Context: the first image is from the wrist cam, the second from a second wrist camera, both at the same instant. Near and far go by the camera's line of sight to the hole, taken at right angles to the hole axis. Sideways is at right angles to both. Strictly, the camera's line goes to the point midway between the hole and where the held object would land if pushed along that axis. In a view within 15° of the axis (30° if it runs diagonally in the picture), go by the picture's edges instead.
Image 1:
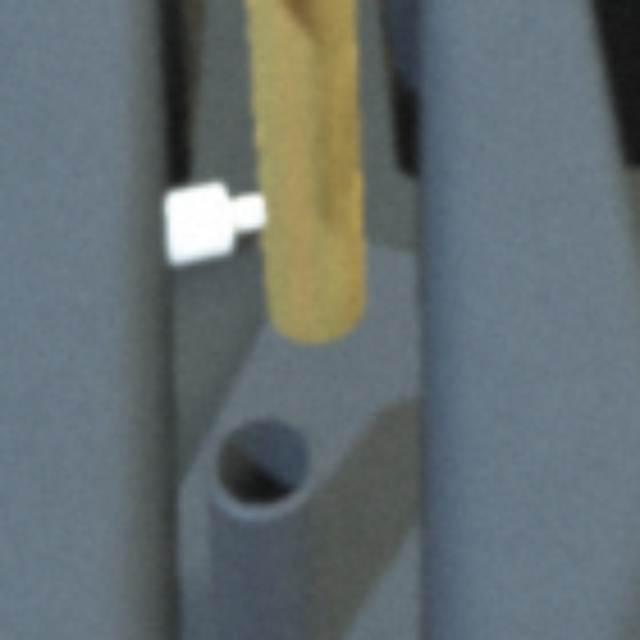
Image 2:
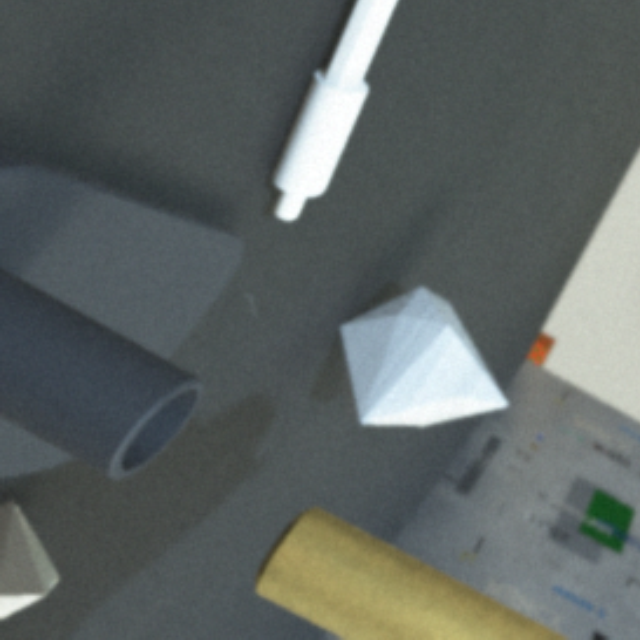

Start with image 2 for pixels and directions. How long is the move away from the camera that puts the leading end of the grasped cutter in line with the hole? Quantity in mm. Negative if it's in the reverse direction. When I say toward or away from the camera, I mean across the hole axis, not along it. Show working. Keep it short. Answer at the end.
Image 2: leading end at (281, 544), hole at (161, 428)
Image 1: leading end at (316, 310), hole at (263, 461)
Let g be the gap along the axis, d the offset away from image 2's camera, and s the offset downward in image 2
s ≈ 4.5 mm
In image 2 it looks 21.6 mm out along the axis: 0.94 g + 0.34 d - 0.01 s = 21.6
In image 1 it looks 6.6 mm across the axis (right is positive): 0.67 d + 0.75 s = 6.6
Solving: g = 21.3 mm, d = 4.8 mm
=> -4.8
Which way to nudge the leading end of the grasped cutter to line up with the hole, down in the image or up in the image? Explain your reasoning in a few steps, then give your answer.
Leading end at (281, 544), hole at (161, 428)
Gap along the axis ≈ 21.2 mm
Pushed straight in, it lands at (143, 467)
Its miss has a component of 44.0 px down in the image
Scale that way ≈ 9.87 px/mm
Offset = 44.0 / 9.87 = 4.5 mm
=> Up
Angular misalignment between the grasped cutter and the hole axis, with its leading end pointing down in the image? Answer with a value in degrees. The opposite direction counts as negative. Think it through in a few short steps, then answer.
Leading end at (281, 544)
20 mm back along its center line: (412, 613)
If it were straight, that would be at (410, 617)
The difference has a component of 4.1 px up in the image
At about 9.7 px/mm, that's 4.1 / 9.7 = 0.4 mm
Its back end leans asin(0.4 / 20) = 1° that way, so its leading end points down in the image
=> 1
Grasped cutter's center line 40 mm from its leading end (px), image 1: (301, 10)
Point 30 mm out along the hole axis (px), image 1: (255, 259)
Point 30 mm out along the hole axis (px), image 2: (357, 538)
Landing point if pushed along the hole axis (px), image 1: (319, 449)
